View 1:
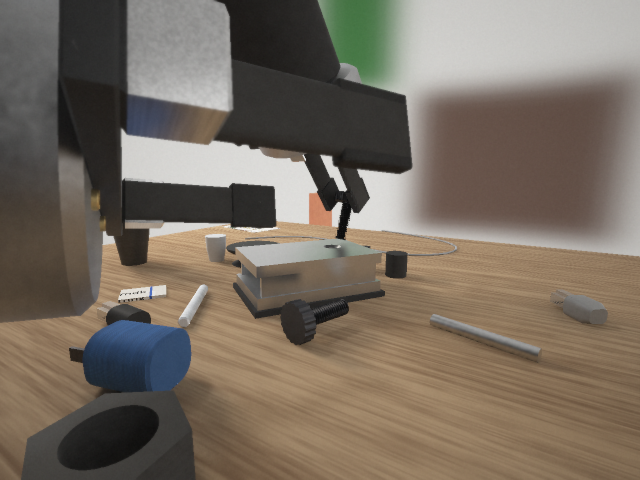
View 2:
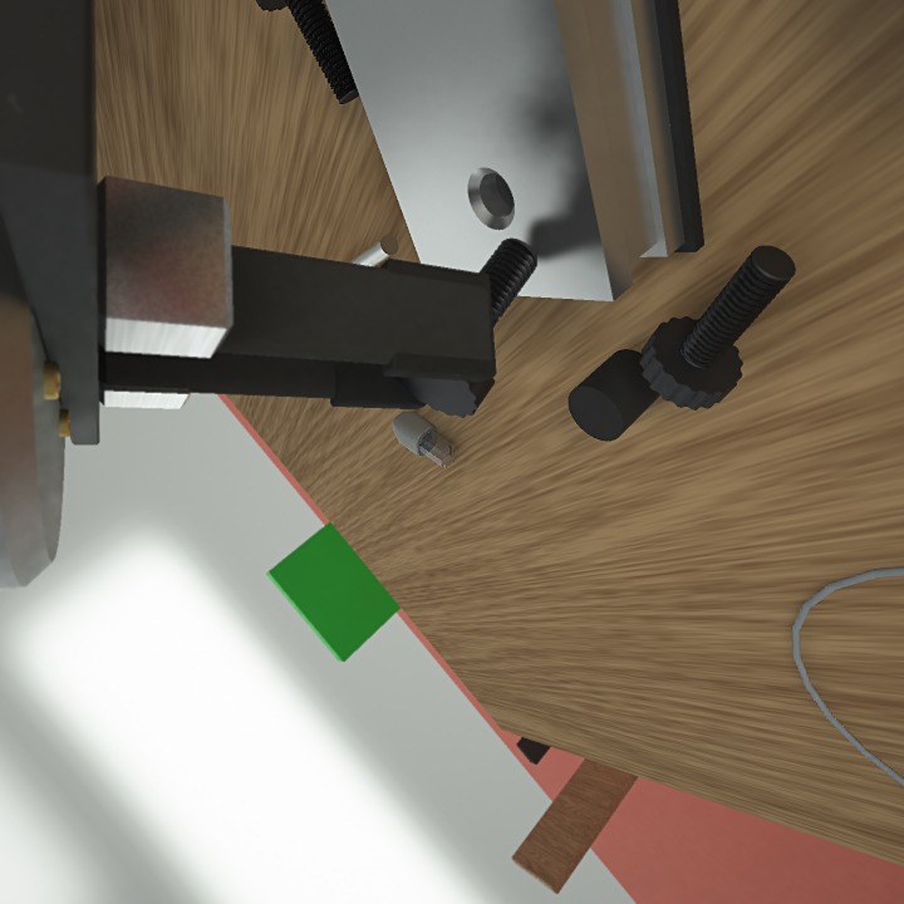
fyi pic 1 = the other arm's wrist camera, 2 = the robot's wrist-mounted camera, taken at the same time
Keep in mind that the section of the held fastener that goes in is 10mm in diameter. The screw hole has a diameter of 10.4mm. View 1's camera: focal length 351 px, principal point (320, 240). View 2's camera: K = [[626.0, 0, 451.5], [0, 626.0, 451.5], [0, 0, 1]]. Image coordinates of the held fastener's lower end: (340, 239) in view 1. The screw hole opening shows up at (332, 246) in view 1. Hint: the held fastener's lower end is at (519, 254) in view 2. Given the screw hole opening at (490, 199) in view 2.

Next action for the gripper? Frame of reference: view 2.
Tilt the held fastener's tail end 16° toward the top of the picture, pivoting on its leading end. Move the held fastener 14 mm toward the top of the picture and 4 mm further from the camera. Then guide it straight in.
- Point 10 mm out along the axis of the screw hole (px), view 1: (332, 234)
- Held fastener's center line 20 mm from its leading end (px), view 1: (345, 215)
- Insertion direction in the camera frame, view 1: [-0.01, 0.98, 0.19]
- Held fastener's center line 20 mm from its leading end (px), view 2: (474, 316)
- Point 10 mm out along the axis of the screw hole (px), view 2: (461, 217)
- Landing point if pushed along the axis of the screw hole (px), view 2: (529, 247)
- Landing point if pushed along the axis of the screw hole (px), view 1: (340, 243)
